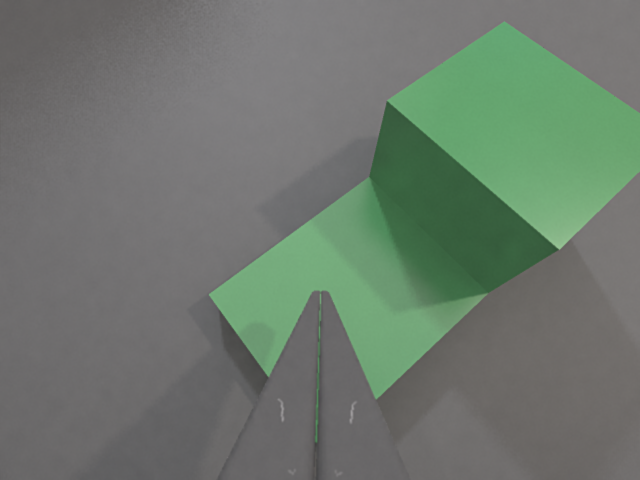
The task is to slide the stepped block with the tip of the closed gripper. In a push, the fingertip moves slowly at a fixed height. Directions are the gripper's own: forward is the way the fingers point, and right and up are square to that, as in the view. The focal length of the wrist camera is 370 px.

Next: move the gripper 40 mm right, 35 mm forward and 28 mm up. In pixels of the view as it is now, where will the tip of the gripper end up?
[461, 154]

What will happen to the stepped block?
It slides, and turns clockwise by about 10° (seen from above).
